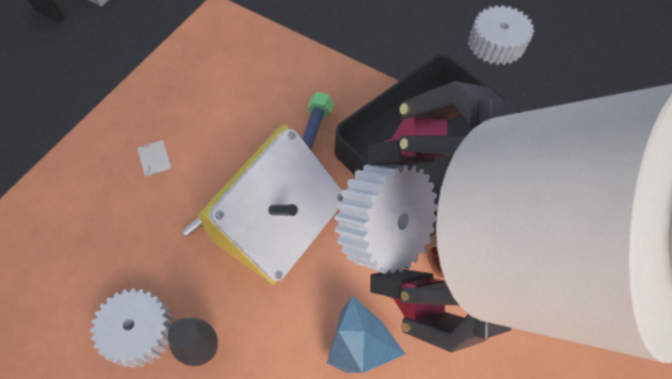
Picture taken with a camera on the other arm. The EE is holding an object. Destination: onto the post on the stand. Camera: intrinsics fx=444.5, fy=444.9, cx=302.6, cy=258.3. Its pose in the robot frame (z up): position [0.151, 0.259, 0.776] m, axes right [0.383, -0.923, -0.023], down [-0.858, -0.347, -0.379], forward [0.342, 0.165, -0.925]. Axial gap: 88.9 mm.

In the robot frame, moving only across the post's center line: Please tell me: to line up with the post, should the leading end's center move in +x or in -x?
+x
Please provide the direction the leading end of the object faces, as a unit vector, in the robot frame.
[0.23, 0.78, -0.59]
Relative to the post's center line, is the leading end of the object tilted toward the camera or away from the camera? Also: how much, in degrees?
7 deg toward
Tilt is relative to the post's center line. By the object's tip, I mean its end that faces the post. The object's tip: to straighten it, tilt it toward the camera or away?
Away, by 7°.
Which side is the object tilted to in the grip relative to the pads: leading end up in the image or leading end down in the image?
up
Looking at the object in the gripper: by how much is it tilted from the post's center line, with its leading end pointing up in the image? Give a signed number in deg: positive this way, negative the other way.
+9
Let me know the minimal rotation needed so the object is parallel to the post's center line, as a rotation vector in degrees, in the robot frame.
[-10, 4, 1]
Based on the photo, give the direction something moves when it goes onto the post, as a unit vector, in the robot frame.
[0.17, 0.66, -0.73]
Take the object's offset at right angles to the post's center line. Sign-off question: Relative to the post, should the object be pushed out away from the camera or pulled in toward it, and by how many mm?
Out away from the camera, 2.3 mm
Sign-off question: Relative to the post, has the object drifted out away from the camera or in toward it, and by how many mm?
In toward the camera, 2.3 mm
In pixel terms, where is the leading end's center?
(373, 214)
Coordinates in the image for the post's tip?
(292, 210)
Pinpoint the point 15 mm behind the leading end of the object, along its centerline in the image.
(394, 219)
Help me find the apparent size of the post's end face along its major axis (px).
12
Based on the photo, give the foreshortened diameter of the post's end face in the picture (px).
10
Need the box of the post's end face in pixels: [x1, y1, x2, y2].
[287, 204, 298, 216]
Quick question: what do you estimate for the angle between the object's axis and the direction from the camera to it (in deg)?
48
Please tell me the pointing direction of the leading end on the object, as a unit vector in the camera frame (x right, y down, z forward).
[-0.61, -0.24, 0.75]
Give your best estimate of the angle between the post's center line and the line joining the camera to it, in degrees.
31
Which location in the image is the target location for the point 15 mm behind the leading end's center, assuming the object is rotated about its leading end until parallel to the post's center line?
(392, 214)
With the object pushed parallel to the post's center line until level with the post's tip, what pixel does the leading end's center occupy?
(290, 213)
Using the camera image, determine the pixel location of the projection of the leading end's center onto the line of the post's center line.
(376, 210)
